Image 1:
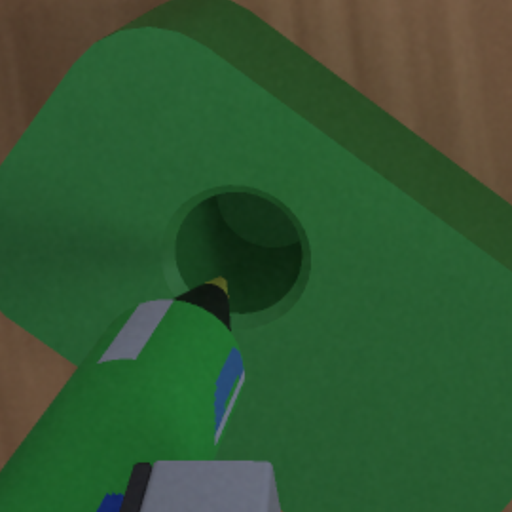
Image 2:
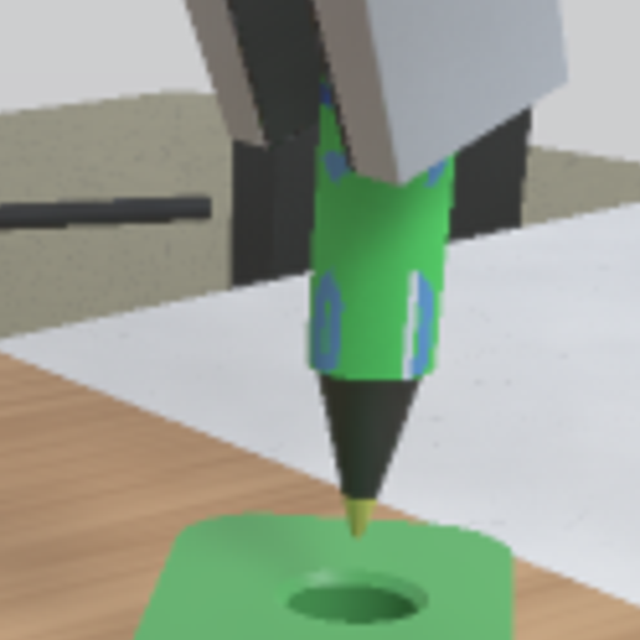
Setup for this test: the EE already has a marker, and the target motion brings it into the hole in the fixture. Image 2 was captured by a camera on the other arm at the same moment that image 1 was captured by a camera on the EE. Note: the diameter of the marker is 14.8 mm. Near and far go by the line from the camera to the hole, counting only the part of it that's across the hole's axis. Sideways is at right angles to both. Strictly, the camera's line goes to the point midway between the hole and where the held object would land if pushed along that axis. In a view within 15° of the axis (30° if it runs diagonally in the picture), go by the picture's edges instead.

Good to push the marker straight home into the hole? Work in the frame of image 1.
Yes. It's lined up and straight, so slide it straight in.
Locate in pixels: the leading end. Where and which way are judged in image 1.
[220, 283]
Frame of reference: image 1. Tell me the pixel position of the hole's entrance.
[235, 257]
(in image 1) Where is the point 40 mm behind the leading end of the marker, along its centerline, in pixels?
[91, 507]
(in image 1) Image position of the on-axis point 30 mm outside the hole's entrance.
[160, 391]
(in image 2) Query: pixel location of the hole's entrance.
[352, 595]
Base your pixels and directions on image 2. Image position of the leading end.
[357, 535]
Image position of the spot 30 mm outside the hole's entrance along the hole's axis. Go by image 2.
[370, 336]
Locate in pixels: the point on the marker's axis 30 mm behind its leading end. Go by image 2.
[377, 267]
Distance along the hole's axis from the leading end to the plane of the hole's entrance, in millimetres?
7 mm
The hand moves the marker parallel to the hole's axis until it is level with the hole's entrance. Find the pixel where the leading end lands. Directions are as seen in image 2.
[352, 595]
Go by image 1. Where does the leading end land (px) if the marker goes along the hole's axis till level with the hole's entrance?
[235, 256]
